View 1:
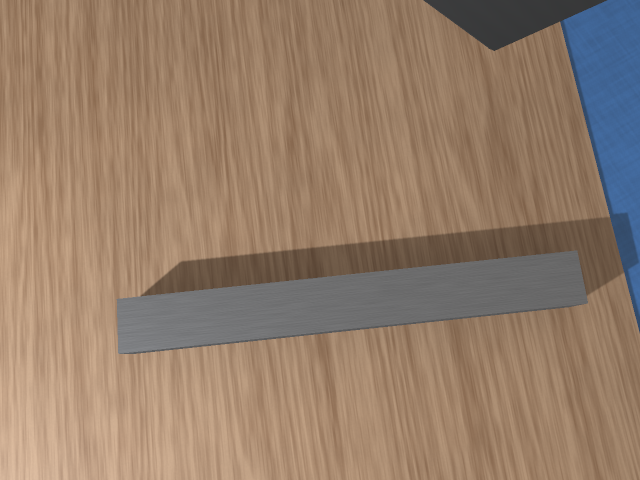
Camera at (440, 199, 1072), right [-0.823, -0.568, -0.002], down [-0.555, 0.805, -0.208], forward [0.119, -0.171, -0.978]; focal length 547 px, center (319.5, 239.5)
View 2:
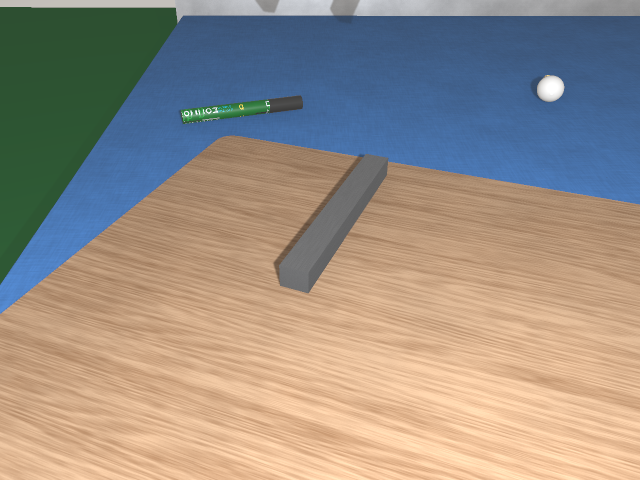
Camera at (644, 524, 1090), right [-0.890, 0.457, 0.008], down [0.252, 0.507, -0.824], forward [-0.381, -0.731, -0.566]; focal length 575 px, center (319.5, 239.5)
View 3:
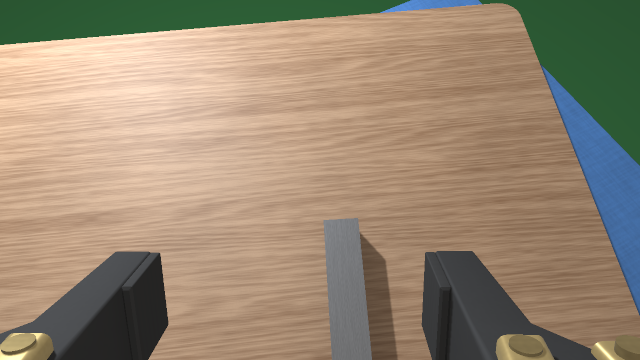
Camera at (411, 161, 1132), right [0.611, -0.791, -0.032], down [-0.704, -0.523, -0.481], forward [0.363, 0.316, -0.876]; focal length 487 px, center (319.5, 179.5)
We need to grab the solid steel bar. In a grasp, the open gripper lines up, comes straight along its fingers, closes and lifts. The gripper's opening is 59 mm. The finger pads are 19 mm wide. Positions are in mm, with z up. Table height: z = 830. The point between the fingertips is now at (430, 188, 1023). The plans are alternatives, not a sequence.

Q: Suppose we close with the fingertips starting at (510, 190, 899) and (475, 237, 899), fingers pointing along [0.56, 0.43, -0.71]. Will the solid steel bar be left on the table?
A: Yes

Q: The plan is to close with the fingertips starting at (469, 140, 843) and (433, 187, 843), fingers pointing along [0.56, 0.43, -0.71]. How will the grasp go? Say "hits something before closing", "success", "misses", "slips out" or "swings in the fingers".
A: success
